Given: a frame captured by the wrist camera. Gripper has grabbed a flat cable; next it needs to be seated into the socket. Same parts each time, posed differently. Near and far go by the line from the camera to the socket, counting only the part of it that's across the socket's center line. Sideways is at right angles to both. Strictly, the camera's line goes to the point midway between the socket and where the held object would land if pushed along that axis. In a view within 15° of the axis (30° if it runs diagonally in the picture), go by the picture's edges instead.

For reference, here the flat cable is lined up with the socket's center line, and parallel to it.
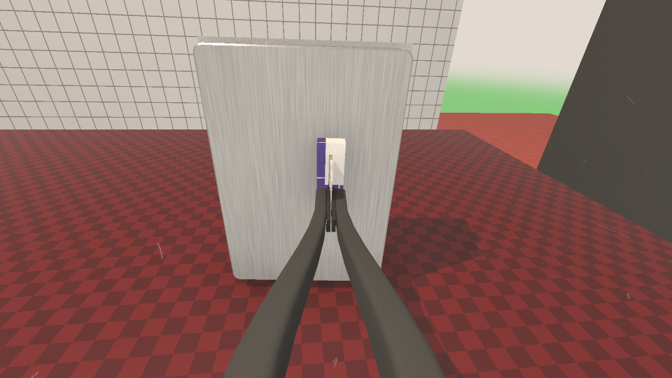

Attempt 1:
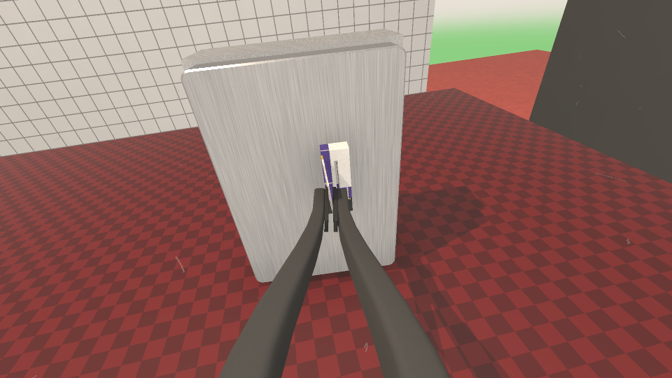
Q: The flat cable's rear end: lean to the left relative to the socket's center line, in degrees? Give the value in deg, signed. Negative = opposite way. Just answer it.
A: -2
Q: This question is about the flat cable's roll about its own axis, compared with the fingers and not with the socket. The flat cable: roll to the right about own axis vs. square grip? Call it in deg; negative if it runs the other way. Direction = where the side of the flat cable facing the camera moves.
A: -11
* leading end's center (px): x=325, y=177

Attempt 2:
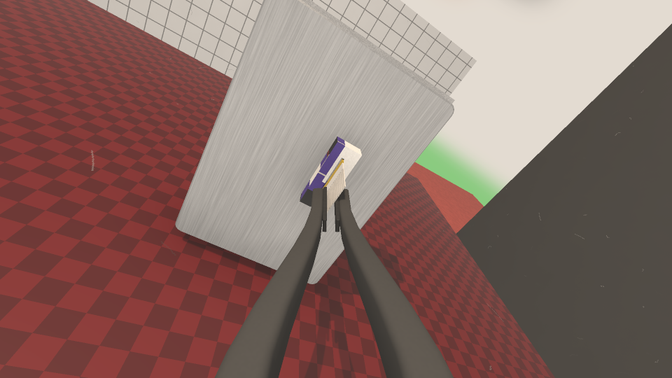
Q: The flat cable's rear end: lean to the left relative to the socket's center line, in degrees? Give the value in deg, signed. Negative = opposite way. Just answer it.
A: 0
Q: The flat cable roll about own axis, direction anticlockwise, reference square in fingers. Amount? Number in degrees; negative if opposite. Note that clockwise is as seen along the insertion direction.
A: -29
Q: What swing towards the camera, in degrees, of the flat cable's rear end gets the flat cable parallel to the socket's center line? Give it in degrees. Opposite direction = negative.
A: 0
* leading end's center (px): x=329, y=179

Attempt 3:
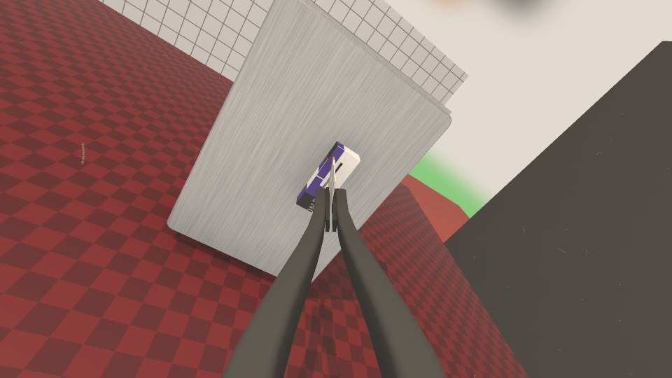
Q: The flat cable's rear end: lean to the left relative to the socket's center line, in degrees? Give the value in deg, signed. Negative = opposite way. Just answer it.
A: 0
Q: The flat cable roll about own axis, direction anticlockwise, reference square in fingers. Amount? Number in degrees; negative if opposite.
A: -7
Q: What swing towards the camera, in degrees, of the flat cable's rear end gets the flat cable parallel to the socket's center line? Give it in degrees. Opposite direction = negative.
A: 0
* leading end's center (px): x=329, y=180

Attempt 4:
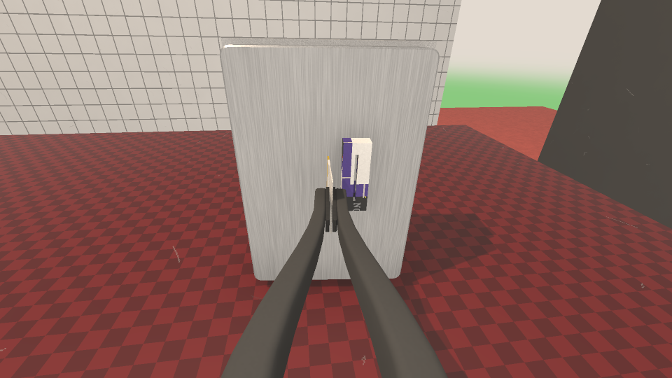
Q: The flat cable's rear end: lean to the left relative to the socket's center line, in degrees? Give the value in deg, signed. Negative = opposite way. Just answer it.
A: -2
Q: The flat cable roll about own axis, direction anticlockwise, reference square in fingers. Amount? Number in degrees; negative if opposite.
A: 0
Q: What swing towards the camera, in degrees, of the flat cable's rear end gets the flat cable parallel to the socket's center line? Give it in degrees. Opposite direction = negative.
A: +1
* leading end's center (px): x=327, y=179

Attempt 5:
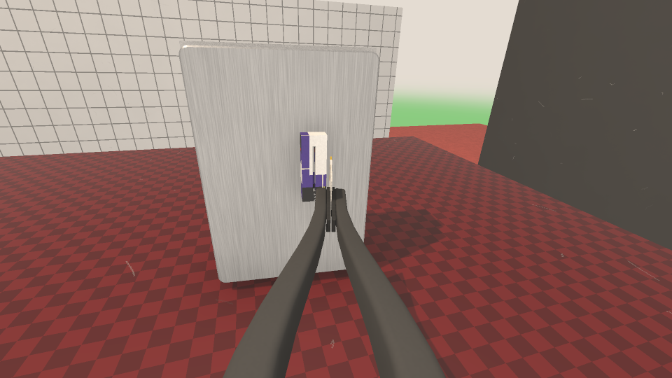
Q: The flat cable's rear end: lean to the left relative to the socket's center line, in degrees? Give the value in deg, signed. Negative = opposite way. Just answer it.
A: +11
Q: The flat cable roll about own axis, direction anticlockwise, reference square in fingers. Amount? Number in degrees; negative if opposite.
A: 0
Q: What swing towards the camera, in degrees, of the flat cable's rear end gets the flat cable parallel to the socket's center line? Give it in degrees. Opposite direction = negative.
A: 0
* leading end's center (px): x=330, y=180

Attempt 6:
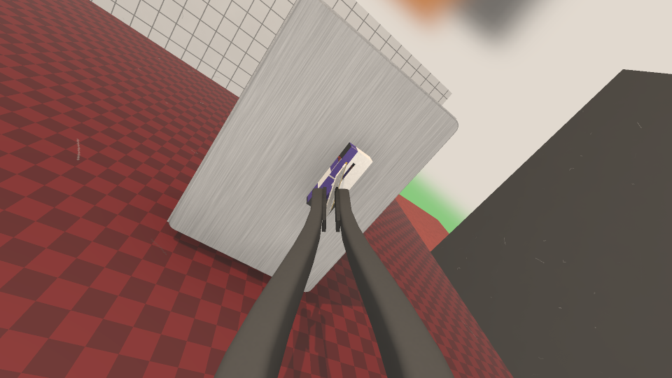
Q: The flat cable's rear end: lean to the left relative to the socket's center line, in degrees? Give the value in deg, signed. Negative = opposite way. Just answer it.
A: +14
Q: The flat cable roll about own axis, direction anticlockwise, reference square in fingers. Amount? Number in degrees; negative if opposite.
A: -16
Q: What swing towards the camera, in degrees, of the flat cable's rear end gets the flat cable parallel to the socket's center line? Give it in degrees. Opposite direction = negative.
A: -12
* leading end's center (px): x=338, y=185

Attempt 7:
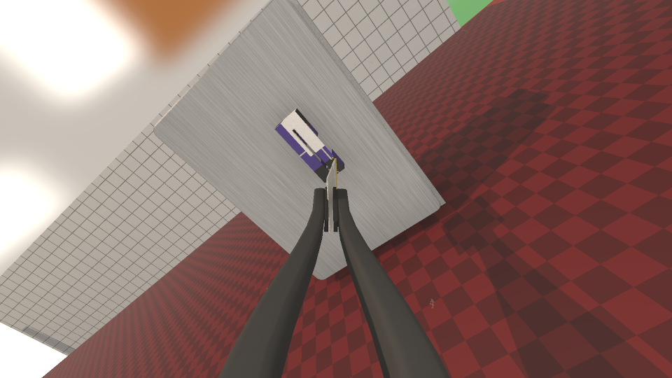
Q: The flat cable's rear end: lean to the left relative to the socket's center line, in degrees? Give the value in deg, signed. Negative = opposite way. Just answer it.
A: +8
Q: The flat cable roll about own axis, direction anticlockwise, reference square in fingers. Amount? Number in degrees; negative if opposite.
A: +4
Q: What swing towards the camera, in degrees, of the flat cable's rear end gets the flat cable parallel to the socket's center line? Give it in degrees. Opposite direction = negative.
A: -3
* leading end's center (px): x=336, y=182
